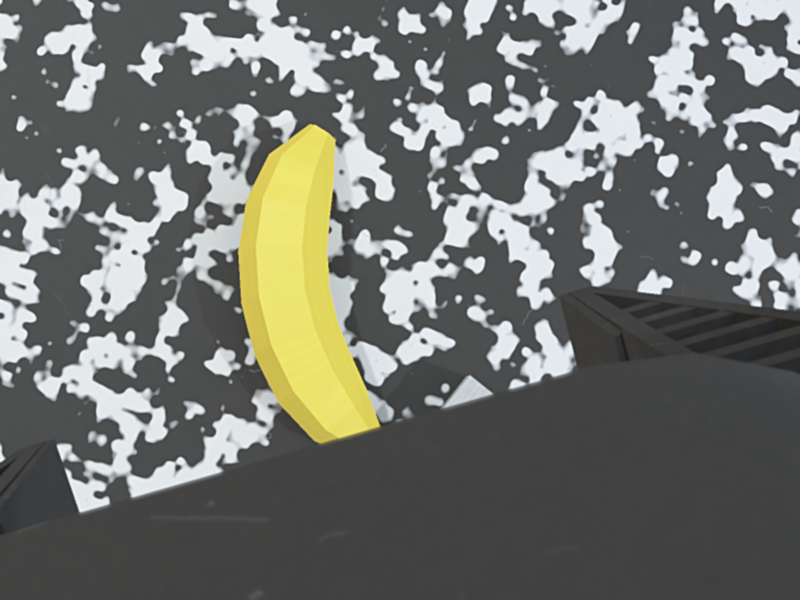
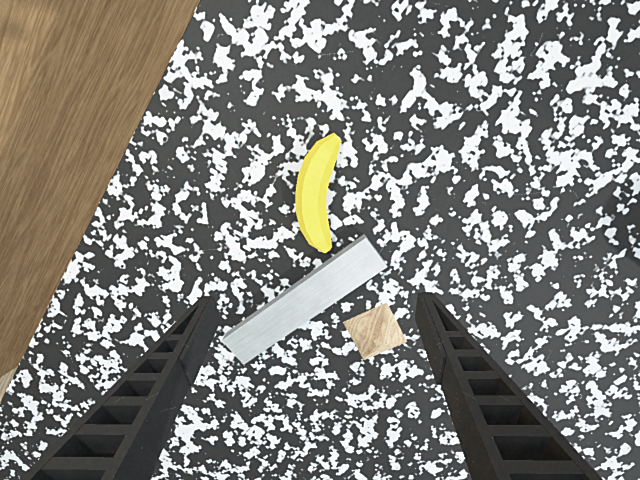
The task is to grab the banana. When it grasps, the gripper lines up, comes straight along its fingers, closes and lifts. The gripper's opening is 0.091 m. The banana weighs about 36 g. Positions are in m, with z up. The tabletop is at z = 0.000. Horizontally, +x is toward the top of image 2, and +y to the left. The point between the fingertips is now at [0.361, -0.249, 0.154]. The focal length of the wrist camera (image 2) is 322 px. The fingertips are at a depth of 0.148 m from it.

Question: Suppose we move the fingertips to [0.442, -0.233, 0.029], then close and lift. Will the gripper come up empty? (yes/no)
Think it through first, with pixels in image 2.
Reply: Open fingertips: [246, 141] and [363, 136]
Their height above the table: 0.029 m
Way in: clear.
Between the pads: nothing. They close 0.009 m short of it.
Answer: yes
